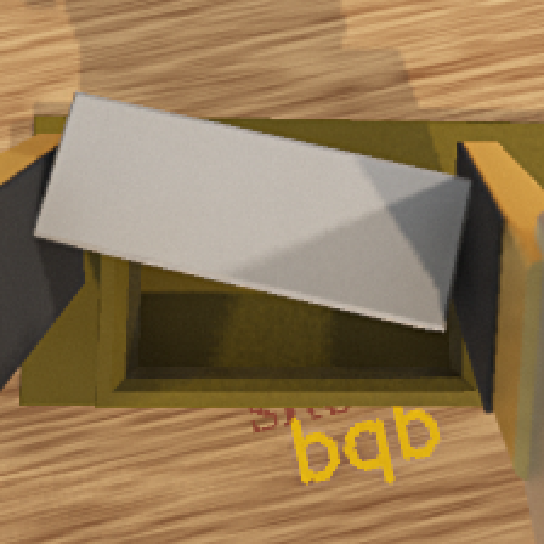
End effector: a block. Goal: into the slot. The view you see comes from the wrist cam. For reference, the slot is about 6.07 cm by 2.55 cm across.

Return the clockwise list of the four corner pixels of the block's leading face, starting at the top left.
[144, 151], [437, 217], [415, 323], [115, 253]
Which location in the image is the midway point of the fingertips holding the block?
[267, 213]
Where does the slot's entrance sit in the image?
[296, 307]
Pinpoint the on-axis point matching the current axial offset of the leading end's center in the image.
[296, 308]
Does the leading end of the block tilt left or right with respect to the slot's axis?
right
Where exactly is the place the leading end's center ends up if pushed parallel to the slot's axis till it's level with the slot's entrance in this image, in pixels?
[277, 235]
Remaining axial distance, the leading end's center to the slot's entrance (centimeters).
Hard to tell from nearly end-on: about 0.00 to 1.30 cm. A look from the side would settle it.
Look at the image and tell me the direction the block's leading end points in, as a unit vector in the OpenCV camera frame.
[0.00, 0.22, 0.98]
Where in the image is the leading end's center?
[277, 235]
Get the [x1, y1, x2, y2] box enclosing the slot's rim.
[122, 233, 465, 380]
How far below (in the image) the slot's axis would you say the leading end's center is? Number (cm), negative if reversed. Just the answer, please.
-1.27
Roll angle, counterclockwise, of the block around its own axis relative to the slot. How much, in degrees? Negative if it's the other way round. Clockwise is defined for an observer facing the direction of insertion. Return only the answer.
-12.6
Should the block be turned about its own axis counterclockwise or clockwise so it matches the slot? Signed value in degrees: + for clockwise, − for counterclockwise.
-12.6
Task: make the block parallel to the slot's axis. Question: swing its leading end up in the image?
yes
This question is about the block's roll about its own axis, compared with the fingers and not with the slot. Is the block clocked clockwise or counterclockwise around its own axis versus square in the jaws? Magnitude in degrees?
11.7° clockwise
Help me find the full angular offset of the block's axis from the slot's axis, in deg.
6.5
